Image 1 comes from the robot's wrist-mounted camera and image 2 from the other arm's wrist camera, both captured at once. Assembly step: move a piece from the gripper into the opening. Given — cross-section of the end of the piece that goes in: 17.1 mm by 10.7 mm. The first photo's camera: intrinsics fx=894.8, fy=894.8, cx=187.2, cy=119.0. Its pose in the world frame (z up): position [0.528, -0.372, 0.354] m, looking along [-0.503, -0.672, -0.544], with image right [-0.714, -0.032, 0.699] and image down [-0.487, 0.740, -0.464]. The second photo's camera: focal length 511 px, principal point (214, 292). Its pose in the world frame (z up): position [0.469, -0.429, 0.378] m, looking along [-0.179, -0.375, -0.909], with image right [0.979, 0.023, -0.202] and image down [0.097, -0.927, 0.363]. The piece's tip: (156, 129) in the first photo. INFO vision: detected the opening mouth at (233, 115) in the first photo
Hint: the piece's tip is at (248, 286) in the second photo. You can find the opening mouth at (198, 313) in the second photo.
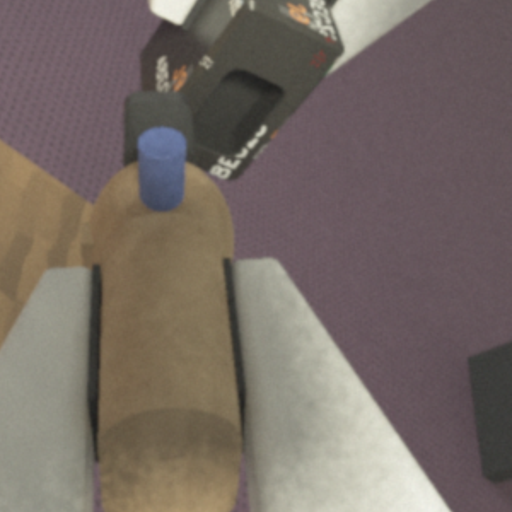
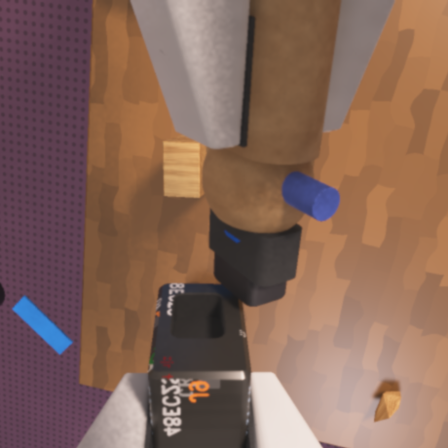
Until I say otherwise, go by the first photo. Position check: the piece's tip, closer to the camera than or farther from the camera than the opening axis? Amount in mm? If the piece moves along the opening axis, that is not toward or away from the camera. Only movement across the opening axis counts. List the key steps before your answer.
The first photo: tip at (156, 129), opening at (233, 115)
The second photo: tip at (248, 286), opening at (198, 313)
Let g be the gap along the axis, d the offset away from the first photo's camera, and s the offset to the right in the first photo
s ≈ -13.4 mm
In the first photo it looks 0.3 mm out along the axis: 0.64 g + 0.76 d + 0.05 s = 0.3
In the second photo it looks 11.8 mm across the axis (right is positive): -0.59 d - 0.81 s = 11.8
Solving: g = 3.4 mm, d = -1.6 mm
=> Closer, 1.6 mm
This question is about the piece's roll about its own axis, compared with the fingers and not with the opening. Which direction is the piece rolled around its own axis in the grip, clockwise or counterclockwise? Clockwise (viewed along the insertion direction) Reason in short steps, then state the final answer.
Across its tip, its midline runs from (126, 129) to (186, 128)
Square in the fingers, that would run from (126, 130) to (186, 128)
So it's rolled about 2° clockwise
=> Clockwise
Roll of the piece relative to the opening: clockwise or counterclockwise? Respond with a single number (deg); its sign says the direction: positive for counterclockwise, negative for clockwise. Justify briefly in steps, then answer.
Across its tip, its midline runs from (126, 129) to (186, 128)
Matched to the opening, that would run from (130, 118) to (181, 140)
So it's rolled about 30° counterclockwise
=> 30
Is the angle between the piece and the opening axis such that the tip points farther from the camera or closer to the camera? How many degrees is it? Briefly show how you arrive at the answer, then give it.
If it were straight, the piece would be seen about 40° from end-on
It's seen about 40° from end-on
Its tail end leans 40 - 40 = 0°
=> 0°
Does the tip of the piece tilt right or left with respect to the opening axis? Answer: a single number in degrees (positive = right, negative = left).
1
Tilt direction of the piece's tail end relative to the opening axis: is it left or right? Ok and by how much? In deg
Left, 1°
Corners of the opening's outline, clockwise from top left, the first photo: (233, 66), (288, 91), (232, 159), (179, 138)
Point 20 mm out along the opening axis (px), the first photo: (246, 196)
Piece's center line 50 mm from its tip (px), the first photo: (166, 382)
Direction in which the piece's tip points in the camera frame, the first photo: [-0.05, -0.63, 0.77]
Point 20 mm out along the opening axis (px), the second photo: (198, 233)
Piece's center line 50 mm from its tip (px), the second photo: (266, 53)
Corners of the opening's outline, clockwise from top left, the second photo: (174, 293), (221, 293), (224, 337), (171, 337)
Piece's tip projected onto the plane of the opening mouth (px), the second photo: (247, 298)
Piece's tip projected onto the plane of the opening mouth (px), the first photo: (155, 116)
